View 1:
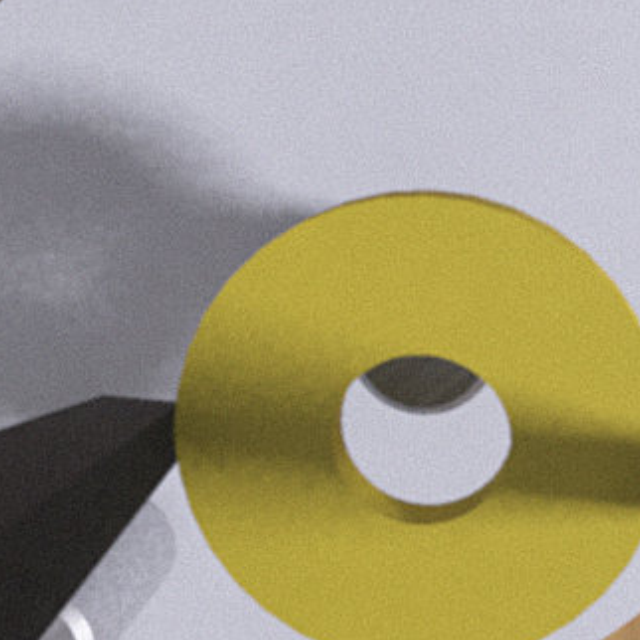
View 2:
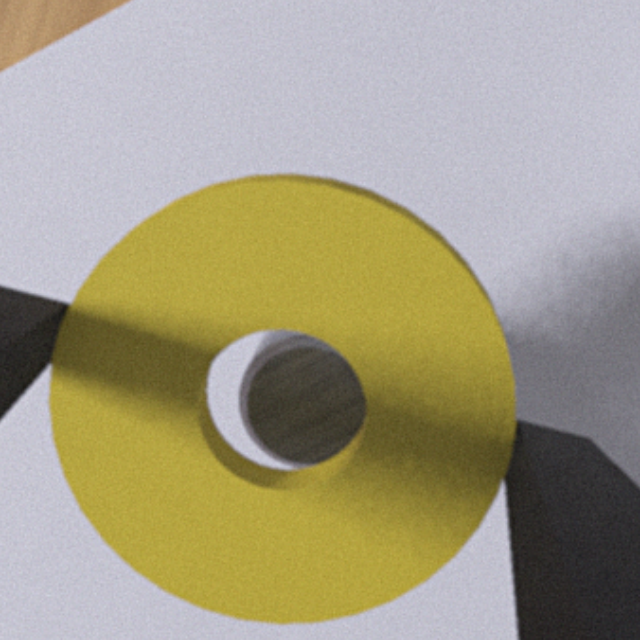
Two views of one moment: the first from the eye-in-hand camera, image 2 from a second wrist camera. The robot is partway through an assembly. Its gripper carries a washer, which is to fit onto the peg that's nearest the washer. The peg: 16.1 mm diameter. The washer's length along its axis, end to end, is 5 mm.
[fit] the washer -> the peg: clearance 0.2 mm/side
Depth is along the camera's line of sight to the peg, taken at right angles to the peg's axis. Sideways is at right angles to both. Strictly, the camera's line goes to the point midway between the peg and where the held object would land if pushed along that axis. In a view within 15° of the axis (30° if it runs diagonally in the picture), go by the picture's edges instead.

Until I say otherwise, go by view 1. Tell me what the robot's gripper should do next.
Shift the washer 3.6 mm to the left and 4.0 mm nearer to the camera. Then slide it straight on.
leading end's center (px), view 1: (427, 423)
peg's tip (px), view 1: (421, 344)
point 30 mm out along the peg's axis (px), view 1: (369, 451)
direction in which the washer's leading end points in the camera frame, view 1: [0.01, -0.17, 0.99]
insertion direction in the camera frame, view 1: [0.01, -0.17, 0.99]
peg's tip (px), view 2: (308, 406)
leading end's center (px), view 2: (288, 393)
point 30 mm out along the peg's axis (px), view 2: (266, 545)
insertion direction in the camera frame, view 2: [0.01, -0.17, 0.99]
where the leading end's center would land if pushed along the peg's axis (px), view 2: (300, 360)
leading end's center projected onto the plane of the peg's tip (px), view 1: (439, 391)
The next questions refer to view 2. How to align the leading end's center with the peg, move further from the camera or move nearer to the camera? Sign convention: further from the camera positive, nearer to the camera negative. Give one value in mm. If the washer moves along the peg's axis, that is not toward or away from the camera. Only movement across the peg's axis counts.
4.8
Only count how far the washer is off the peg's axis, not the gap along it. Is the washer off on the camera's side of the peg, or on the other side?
the camera's side
